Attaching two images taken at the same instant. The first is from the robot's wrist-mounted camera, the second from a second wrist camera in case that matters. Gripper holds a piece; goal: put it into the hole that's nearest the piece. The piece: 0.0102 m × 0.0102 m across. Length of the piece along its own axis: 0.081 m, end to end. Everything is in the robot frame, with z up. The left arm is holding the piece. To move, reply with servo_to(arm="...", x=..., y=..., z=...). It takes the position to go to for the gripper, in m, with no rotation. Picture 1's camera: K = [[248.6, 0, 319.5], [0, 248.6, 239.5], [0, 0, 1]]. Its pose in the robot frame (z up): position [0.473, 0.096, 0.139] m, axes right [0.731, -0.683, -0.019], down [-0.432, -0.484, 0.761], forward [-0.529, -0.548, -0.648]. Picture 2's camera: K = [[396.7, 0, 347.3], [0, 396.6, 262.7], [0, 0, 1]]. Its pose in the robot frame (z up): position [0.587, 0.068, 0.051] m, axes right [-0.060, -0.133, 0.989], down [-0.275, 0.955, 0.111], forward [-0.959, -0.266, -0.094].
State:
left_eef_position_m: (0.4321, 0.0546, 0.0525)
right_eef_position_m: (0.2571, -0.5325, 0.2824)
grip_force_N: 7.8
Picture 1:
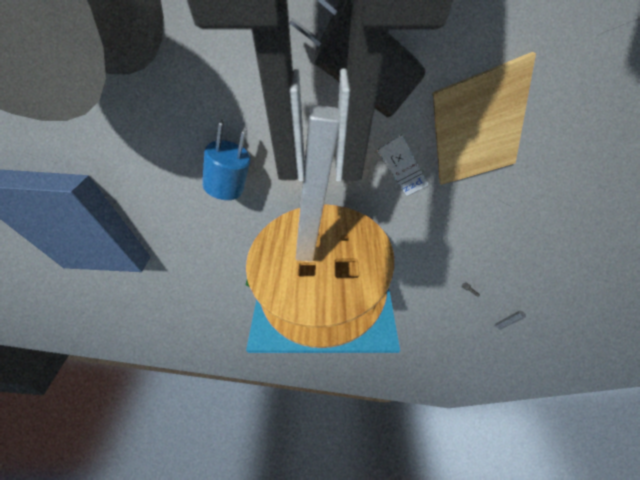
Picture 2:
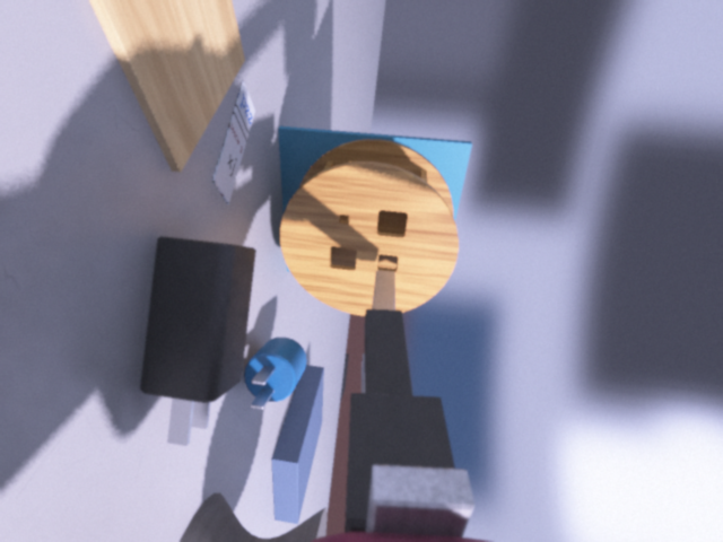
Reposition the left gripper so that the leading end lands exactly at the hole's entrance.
servo_to(arm="left", x=0.4226, y=0.0431, z=0.0528)

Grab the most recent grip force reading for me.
7.8 N
